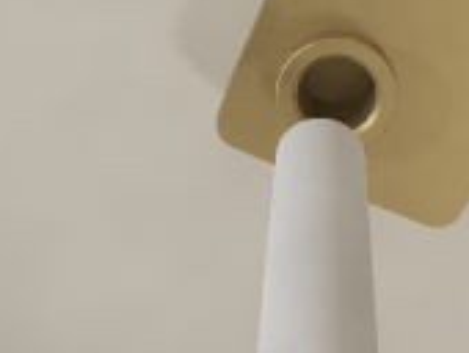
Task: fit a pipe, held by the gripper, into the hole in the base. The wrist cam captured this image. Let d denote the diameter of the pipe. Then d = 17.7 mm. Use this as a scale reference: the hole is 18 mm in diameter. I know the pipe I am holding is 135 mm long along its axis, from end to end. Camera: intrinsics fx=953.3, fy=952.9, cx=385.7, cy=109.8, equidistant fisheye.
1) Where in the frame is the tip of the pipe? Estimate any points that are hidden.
(320, 157)
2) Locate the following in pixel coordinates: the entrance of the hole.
(336, 97)
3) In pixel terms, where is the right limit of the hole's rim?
(377, 98)
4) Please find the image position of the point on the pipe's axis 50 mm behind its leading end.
(318, 313)
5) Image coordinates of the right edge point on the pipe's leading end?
(364, 158)
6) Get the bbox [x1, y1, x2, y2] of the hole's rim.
[296, 59, 377, 134]
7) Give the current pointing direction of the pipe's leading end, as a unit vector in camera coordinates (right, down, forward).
[-0.05, -0.44, 0.90]
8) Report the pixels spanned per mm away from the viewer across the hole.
4.2
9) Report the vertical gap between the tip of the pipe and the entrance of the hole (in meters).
0.0251 m
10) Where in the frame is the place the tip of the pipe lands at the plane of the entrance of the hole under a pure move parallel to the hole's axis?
(322, 113)
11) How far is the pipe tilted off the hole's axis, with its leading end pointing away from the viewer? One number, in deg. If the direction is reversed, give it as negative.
-6
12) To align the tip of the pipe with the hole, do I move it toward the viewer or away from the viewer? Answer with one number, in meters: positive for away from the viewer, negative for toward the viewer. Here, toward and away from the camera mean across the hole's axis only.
-0.0040
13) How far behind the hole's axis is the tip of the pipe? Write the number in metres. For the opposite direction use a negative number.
0.0040
